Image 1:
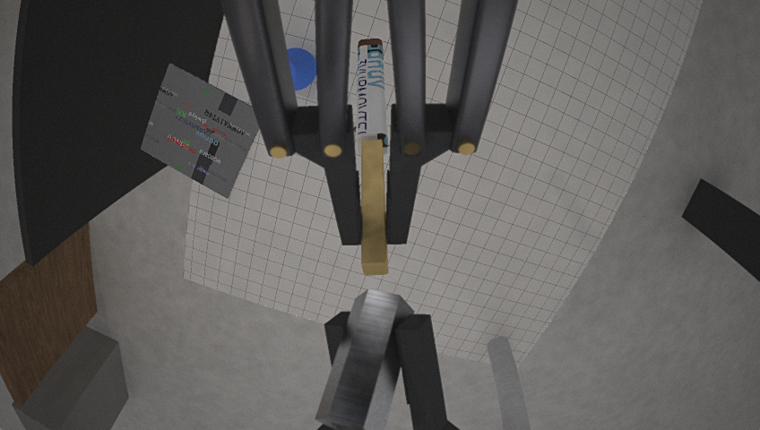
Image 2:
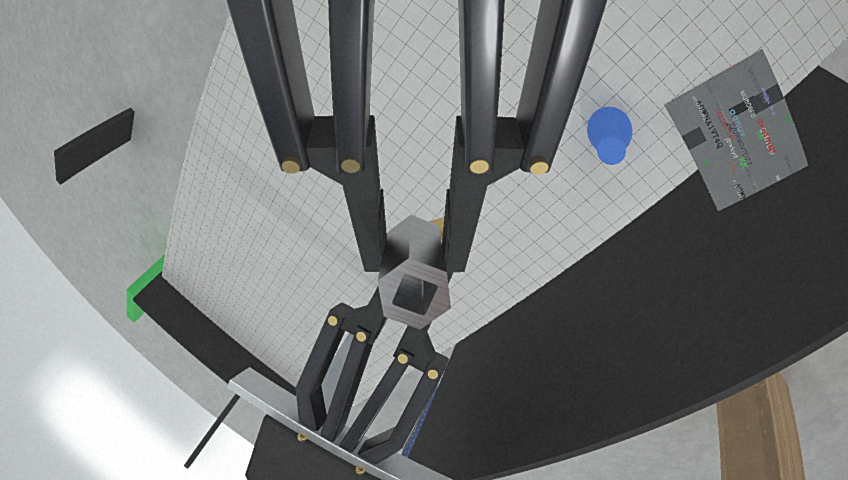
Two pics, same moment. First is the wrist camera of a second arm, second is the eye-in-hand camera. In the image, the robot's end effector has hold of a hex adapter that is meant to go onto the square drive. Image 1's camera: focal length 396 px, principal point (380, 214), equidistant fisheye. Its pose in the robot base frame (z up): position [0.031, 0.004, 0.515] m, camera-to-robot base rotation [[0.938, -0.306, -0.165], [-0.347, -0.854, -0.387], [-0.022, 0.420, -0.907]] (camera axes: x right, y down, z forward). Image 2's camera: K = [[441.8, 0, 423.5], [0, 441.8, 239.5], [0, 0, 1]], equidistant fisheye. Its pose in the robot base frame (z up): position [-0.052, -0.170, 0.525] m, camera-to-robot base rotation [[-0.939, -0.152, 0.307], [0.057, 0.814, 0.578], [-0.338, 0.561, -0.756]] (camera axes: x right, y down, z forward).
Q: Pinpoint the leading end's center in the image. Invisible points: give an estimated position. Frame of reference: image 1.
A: (384, 304)
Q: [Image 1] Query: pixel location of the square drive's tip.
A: (375, 270)
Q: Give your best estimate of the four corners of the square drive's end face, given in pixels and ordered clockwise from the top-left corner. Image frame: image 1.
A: (363, 266), (385, 265), (386, 274), (365, 275)
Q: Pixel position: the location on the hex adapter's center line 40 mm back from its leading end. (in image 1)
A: (352, 412)
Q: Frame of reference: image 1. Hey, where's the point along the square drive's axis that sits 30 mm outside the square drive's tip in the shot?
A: (377, 349)
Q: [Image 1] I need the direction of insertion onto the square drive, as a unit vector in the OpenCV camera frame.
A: [-0.03, -0.83, 0.56]
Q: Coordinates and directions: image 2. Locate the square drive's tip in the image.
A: (431, 237)
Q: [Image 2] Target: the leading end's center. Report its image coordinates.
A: (414, 242)
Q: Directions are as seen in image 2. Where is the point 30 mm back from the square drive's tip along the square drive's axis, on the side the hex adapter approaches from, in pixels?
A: (415, 245)
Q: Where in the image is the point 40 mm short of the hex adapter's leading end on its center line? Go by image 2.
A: (414, 286)
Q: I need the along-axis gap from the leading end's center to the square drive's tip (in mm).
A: 14.3 mm
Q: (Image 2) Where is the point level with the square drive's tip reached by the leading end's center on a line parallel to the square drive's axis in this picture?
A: (422, 238)
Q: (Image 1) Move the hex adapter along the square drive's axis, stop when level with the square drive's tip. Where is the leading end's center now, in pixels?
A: (383, 267)
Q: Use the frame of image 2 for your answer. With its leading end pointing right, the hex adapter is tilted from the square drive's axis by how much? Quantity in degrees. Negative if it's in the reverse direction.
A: -12
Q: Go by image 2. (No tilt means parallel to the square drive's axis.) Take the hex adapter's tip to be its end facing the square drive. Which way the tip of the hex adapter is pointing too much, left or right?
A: It points too much to the left.
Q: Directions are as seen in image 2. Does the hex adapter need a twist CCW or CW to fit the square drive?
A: It needs a 2° twist CCW.
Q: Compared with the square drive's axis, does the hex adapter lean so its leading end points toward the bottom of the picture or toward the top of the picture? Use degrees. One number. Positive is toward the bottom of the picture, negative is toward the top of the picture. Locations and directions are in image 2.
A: -12
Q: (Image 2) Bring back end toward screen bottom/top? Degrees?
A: Toward screen top, 12°
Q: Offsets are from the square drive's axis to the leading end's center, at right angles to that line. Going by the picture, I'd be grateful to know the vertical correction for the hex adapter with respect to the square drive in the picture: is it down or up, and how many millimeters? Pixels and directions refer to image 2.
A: Up, 0.7 mm
